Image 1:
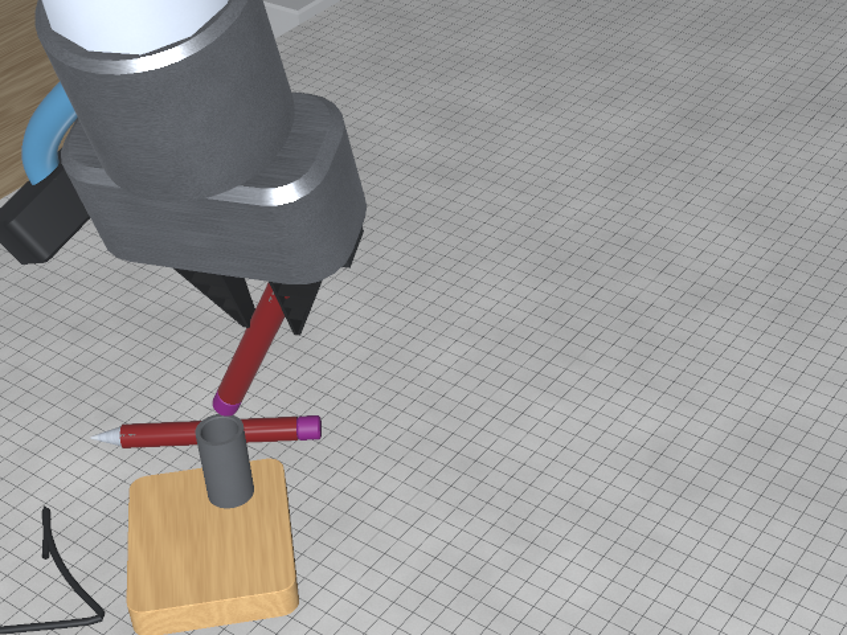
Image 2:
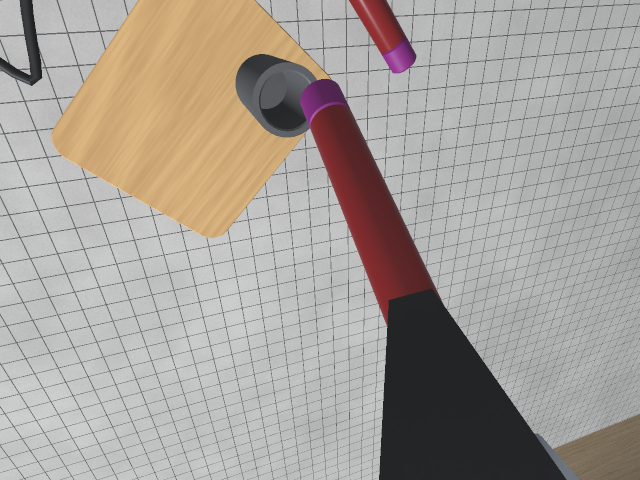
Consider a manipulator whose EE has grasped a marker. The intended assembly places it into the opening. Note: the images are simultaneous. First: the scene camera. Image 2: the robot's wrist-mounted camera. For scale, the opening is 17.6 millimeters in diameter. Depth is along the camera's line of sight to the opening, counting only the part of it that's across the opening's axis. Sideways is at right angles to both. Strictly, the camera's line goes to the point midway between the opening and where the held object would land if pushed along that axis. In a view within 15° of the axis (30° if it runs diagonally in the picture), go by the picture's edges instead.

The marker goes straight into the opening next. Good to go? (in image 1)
No. Tilt the marker's back end 18° left and 24° away from the camera, pivoting on its leading end. Shift the marker 4.6 mm left and 7.0 mm toward the camera. Then push it straight in.
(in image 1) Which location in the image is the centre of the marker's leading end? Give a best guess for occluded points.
(225, 405)
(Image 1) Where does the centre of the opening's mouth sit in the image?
(219, 429)
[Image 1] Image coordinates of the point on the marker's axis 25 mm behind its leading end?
(238, 378)
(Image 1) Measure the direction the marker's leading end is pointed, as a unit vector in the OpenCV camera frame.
[-0.35, 0.54, 0.77]
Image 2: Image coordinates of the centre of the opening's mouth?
(288, 101)
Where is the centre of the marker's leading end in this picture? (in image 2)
(319, 95)
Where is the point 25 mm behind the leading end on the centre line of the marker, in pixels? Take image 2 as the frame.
(345, 155)
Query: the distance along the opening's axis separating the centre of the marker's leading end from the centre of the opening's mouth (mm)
8.0
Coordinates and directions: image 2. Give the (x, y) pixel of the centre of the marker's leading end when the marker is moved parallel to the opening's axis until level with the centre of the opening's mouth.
(312, 91)
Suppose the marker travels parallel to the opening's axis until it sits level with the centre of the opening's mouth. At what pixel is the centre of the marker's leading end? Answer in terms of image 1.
(227, 418)
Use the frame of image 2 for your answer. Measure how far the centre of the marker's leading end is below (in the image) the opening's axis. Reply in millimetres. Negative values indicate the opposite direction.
-6.3
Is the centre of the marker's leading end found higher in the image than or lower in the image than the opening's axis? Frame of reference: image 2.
Higher
